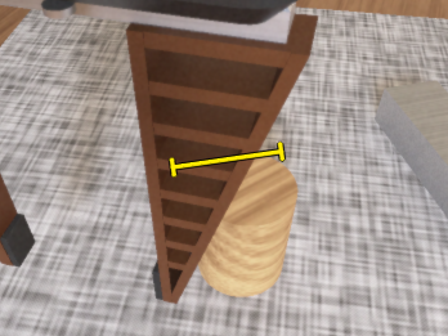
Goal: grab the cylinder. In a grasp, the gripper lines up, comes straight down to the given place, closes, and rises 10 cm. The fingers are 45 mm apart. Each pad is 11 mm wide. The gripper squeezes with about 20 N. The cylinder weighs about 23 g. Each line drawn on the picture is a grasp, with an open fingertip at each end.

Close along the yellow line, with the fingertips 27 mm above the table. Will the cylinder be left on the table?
Yes
